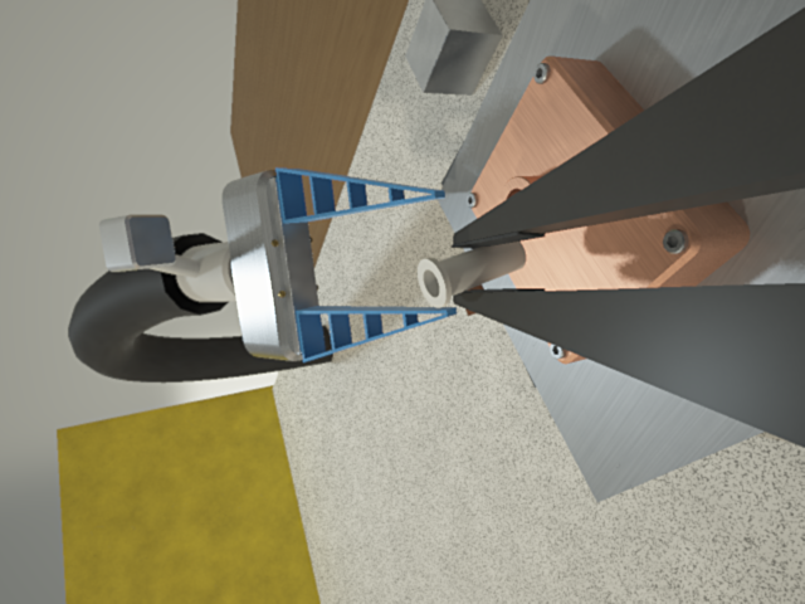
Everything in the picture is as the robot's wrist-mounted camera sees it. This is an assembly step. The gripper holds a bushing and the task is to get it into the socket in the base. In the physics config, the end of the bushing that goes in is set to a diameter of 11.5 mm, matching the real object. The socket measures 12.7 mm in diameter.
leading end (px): [514, 253]
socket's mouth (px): [516, 206]
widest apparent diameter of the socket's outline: 37 px
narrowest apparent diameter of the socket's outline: 23 px
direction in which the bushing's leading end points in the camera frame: [0.85, -0.32, 0.41]
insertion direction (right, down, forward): [0.89, -0.13, 0.43]
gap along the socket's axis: 9.2 mm
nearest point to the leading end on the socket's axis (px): [495, 208]
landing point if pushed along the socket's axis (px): [535, 250]
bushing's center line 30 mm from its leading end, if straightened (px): [435, 262]

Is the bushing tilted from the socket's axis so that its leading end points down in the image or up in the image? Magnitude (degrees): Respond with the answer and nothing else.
up, 11 degrees

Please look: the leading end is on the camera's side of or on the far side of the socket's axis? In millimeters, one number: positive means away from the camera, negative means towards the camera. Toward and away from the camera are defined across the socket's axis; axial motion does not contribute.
-8.7

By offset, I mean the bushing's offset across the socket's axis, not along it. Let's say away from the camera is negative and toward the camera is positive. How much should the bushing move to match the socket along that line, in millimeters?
-8.7 mm
